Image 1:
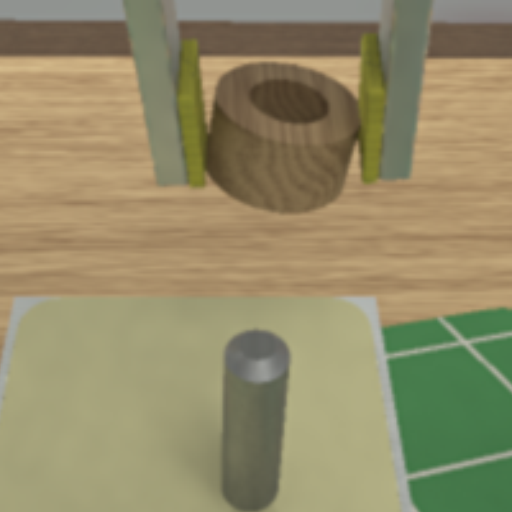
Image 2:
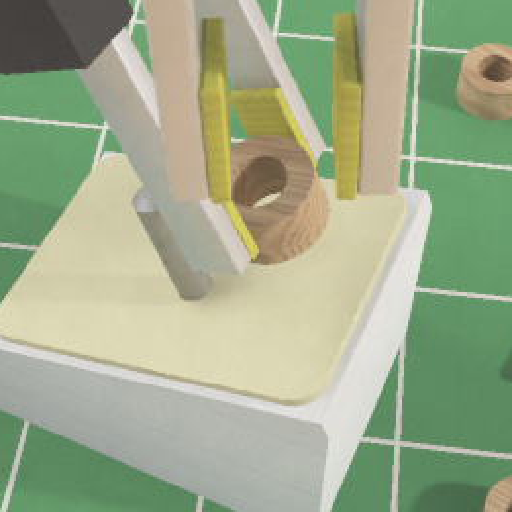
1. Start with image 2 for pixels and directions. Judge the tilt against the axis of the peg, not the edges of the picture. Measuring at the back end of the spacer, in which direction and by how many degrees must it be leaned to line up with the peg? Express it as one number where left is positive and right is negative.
-3°
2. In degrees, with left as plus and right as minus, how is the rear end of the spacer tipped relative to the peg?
+3°
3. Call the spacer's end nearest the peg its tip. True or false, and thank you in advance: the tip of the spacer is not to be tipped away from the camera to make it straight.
True
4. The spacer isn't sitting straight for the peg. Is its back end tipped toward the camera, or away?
Toward
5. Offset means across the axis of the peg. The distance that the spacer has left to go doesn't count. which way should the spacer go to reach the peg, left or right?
left
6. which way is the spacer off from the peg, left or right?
right
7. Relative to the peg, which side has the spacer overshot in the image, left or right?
Right
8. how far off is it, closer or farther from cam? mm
closer, 26 mm
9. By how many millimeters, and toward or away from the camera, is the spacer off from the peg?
26 mm toward the camera.
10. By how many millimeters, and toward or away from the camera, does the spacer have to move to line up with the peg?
26 mm away from the camera.
